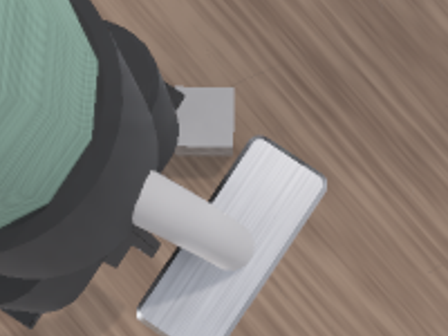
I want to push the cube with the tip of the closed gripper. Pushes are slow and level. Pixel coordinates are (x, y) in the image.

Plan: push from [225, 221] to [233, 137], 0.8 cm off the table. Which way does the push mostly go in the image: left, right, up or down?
up

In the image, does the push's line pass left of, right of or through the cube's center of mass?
Right of it

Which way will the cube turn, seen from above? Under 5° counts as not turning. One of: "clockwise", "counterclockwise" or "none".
counterclockwise
